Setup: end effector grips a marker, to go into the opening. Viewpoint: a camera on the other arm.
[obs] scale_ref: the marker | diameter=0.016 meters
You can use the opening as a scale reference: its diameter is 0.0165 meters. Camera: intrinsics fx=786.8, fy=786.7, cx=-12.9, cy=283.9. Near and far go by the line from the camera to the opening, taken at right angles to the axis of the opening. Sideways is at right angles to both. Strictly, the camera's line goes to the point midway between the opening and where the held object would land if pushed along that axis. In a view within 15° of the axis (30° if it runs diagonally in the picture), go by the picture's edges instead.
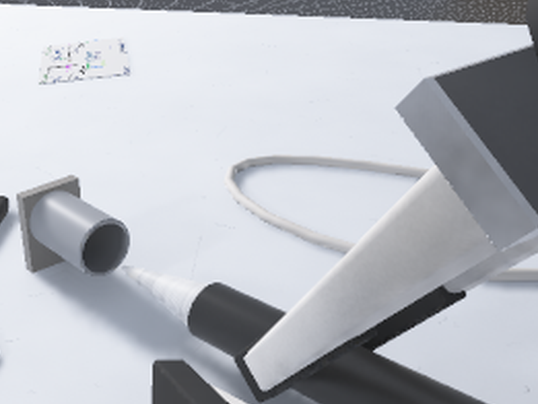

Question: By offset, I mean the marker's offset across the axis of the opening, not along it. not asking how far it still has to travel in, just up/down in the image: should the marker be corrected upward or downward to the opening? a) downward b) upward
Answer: b
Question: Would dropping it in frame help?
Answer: No
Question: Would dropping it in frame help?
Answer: No
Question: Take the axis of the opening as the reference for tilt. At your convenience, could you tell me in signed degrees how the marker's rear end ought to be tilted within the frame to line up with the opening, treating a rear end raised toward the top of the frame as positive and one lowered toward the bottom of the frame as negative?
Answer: -4°
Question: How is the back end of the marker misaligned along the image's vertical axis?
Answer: Tilted up
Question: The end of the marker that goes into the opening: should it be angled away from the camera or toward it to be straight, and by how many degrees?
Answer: Away from the camera, 4°
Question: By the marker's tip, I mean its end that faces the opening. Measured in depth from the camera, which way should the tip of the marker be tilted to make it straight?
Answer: Away from the camera
